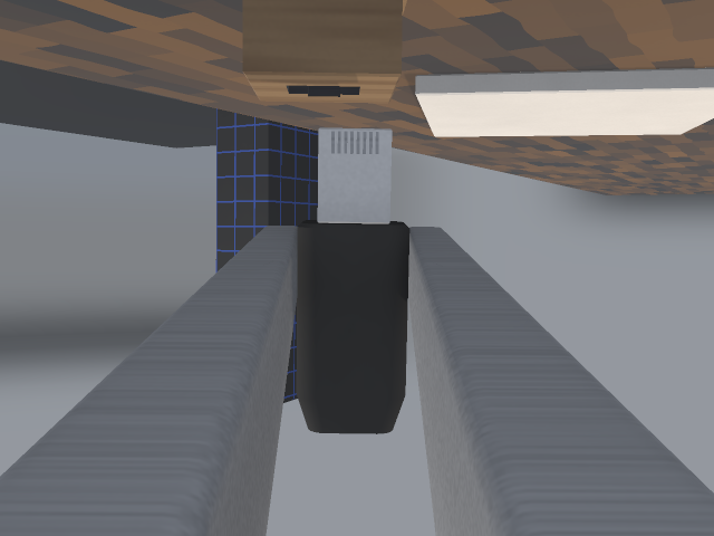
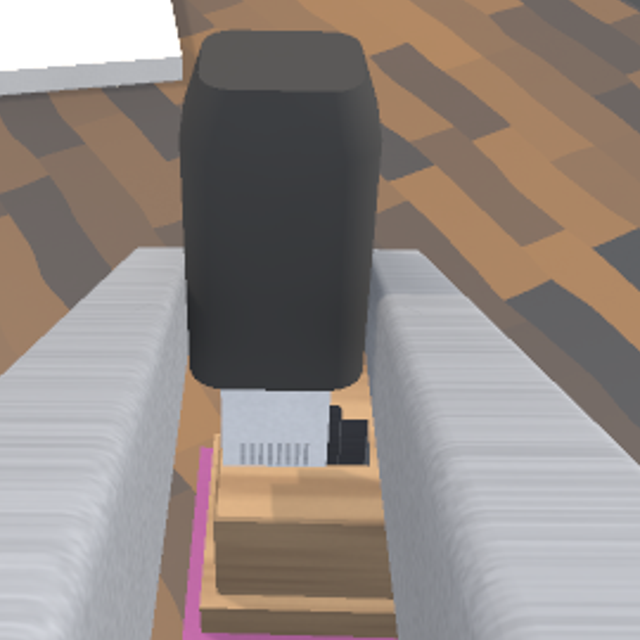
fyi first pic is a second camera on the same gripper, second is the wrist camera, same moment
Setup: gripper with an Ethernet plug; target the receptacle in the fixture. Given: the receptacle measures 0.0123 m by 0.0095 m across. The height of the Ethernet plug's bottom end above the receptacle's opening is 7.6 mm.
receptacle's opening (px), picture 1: (323, 90)
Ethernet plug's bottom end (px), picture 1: (355, 129)
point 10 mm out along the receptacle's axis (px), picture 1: (323, 149)
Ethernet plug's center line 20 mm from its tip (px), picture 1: (353, 252)
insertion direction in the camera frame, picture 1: [0.01, -1.00, -0.05]
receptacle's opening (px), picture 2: (319, 441)
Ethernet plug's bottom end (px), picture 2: (274, 446)
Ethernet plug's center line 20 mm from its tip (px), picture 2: (277, 313)
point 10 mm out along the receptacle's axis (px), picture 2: (321, 386)
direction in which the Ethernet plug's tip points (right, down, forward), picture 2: [-0.02, 0.76, 0.65]
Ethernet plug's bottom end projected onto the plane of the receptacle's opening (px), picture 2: (274, 487)
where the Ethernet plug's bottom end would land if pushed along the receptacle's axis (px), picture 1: (355, 82)
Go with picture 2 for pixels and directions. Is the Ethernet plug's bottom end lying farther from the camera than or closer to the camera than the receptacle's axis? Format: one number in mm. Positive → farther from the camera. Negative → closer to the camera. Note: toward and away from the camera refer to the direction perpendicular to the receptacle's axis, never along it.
-7
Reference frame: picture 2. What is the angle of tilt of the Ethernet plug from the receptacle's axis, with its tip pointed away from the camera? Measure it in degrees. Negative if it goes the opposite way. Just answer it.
-4
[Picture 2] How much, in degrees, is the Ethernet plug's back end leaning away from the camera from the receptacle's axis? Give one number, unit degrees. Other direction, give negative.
4
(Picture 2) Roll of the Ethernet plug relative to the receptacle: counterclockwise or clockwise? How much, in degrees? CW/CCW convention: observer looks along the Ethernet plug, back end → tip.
1 degree counterclockwise
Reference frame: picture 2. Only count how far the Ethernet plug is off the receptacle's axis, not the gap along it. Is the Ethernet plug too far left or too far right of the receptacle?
left
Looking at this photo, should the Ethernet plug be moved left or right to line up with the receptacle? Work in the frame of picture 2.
It should be moved right.
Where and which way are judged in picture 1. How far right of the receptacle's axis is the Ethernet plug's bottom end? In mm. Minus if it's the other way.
5
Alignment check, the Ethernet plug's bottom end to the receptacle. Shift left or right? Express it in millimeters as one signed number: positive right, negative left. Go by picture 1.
-5
